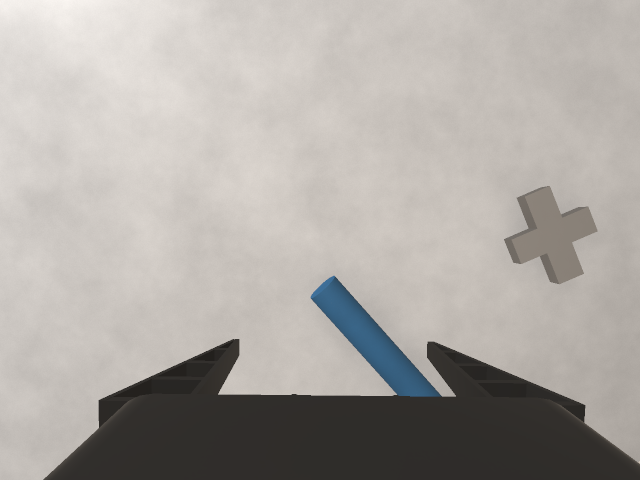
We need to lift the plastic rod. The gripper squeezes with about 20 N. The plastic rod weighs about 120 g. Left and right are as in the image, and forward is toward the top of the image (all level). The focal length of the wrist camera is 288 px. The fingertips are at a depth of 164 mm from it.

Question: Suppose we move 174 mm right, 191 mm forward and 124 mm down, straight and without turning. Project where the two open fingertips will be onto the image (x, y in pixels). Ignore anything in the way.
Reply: (451, 99) and (560, 101)

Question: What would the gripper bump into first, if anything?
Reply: The table
